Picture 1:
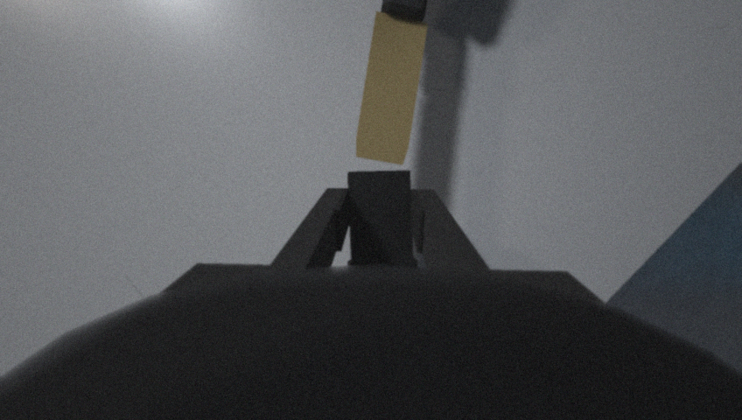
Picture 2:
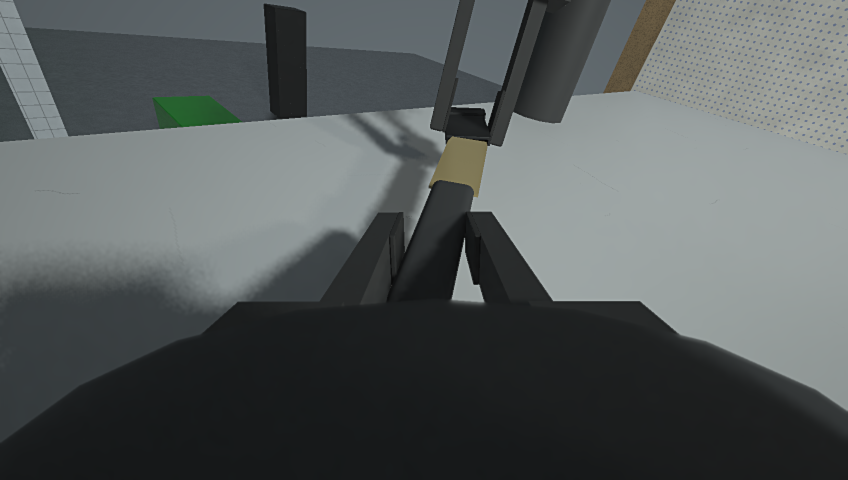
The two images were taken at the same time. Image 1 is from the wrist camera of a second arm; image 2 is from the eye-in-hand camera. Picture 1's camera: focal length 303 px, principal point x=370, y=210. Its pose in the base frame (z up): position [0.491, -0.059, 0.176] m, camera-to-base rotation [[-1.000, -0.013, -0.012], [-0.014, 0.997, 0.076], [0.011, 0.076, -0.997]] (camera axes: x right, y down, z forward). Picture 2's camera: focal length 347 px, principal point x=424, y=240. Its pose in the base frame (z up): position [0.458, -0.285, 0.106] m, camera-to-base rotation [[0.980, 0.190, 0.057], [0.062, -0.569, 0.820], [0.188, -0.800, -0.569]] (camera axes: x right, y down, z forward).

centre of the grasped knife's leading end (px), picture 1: x=379, y=161
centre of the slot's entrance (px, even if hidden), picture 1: x=378, y=171
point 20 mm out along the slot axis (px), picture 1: x=376, y=127
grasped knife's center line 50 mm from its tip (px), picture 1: x=396, y=51
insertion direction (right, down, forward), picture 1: [0.04, 1.00, 0.03]
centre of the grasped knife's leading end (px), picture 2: x=469, y=139
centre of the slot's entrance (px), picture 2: x=468, y=141
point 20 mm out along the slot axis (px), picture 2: x=470, y=154
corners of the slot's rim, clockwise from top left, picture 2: x=448, y=138, x=488, y=139, x=487, y=144, x=448, y=142
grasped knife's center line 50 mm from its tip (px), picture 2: x=457, y=176
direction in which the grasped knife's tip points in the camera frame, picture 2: [0.22, -0.60, 0.77]
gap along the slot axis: 4.4 mm
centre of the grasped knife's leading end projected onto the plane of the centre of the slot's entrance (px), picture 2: x=468, y=137
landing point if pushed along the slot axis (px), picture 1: x=379, y=170
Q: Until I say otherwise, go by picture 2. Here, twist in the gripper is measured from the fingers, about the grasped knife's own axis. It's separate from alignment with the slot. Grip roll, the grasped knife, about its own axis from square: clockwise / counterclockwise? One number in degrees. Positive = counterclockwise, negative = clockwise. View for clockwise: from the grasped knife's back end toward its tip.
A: -6.2
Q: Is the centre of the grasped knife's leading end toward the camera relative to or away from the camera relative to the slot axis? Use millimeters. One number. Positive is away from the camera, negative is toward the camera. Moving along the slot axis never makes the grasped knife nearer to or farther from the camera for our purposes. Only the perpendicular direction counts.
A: -2.6
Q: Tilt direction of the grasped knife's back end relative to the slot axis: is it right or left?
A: left
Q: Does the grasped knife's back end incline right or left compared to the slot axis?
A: left
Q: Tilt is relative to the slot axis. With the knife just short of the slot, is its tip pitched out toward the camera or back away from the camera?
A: Back away from the camera
